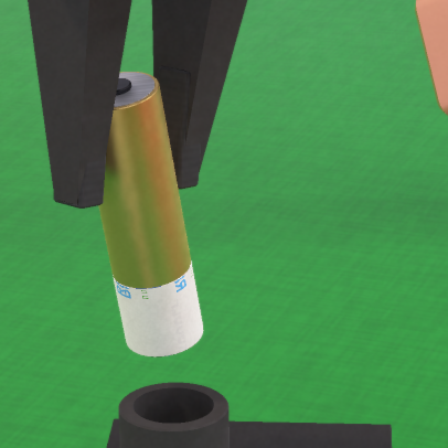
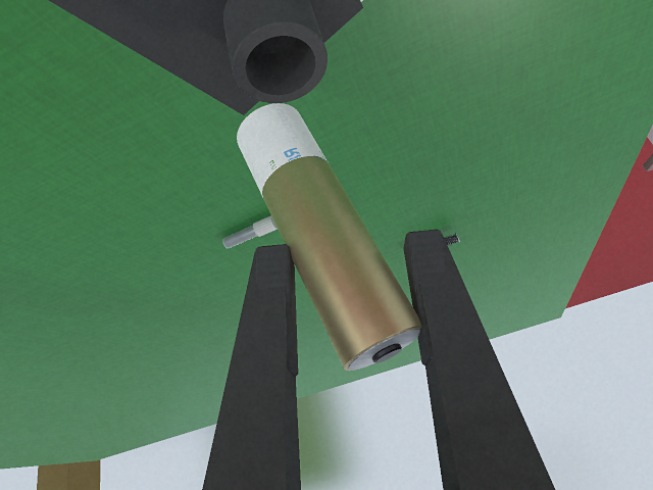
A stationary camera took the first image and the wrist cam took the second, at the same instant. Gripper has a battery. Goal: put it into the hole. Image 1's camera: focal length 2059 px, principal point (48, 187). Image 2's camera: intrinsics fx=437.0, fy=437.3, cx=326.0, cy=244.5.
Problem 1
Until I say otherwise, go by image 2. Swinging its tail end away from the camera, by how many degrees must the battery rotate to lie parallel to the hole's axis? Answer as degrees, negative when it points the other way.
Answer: 0

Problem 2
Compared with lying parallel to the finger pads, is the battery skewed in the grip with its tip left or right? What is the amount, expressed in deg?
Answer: 21° left

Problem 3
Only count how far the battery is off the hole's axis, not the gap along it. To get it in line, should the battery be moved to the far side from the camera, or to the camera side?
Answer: To the camera side, 8.0 mm.

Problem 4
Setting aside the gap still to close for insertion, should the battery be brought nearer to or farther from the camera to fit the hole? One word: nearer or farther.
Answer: nearer

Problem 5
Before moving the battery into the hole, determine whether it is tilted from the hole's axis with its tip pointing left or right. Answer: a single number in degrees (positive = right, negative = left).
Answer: -12

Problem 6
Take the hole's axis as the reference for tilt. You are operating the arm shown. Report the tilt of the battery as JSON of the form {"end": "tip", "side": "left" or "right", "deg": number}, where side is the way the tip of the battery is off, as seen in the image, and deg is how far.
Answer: {"end": "tip", "side": "left", "deg": 12}

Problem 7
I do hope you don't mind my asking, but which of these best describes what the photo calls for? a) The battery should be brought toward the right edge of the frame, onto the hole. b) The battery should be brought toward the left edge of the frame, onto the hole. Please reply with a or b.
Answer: a

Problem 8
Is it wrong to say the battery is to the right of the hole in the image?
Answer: Yes
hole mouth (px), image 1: (173, 405)
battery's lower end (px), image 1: (164, 335)
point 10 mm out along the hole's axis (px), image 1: (172, 365)
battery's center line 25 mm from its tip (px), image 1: (147, 244)
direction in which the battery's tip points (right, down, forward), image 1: [0.19, 0.86, 0.47]
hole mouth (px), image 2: (281, 67)
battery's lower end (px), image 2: (269, 130)
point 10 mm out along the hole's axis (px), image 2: (288, 94)
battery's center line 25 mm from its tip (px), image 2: (306, 201)
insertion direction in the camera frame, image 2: [-0.22, -0.86, 0.45]
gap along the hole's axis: 12.9 mm
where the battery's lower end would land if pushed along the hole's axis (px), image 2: (261, 96)
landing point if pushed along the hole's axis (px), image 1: (166, 385)

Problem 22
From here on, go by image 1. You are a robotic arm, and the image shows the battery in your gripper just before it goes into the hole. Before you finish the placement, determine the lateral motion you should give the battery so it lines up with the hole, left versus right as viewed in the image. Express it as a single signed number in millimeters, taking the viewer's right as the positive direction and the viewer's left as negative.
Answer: +1.5 mm
